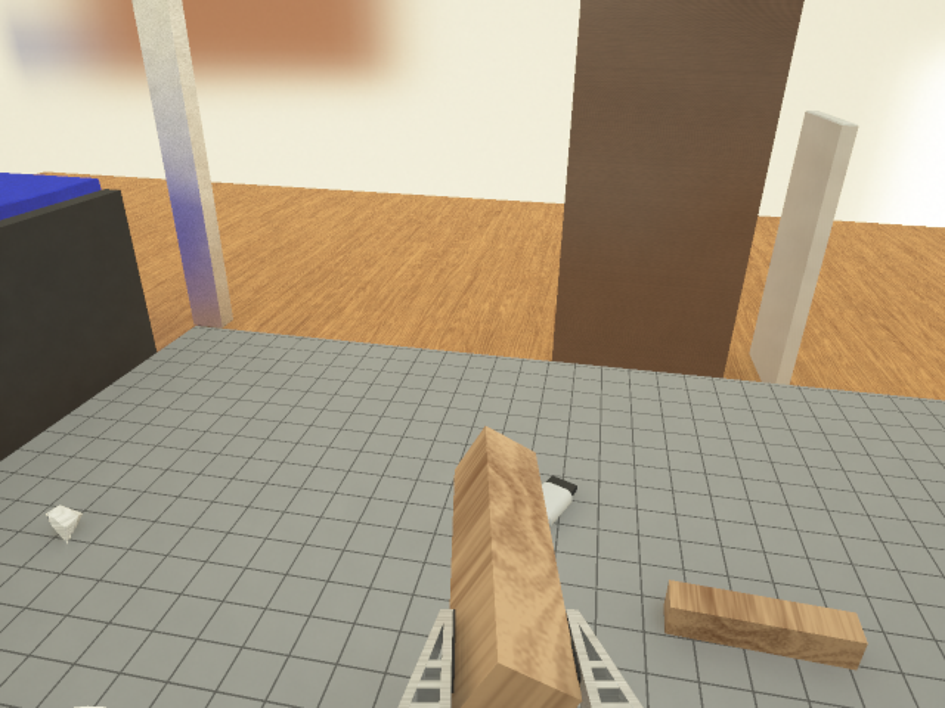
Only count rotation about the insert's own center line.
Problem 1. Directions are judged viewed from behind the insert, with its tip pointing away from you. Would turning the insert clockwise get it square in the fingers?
No
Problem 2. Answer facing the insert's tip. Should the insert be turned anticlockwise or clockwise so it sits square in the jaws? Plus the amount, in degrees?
Clockwise, 31°
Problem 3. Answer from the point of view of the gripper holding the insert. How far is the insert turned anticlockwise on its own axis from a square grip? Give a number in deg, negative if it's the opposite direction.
-31
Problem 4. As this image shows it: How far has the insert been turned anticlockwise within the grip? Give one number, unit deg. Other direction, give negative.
-31
